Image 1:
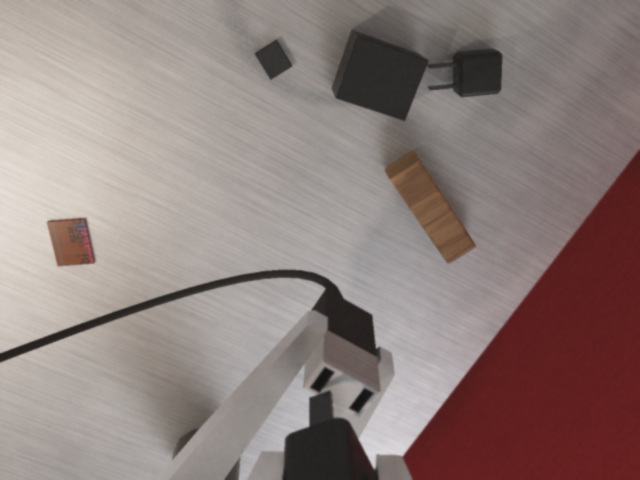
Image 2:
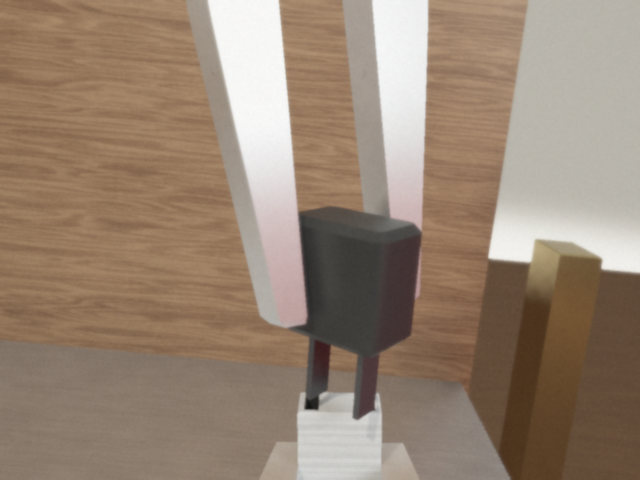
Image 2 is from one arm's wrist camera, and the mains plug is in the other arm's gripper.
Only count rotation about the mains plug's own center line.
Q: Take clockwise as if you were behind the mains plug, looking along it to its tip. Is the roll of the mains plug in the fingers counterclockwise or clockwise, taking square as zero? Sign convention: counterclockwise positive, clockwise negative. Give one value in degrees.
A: +23

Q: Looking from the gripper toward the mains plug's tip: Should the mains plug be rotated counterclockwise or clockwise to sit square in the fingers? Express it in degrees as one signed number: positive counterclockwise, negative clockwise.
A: -23
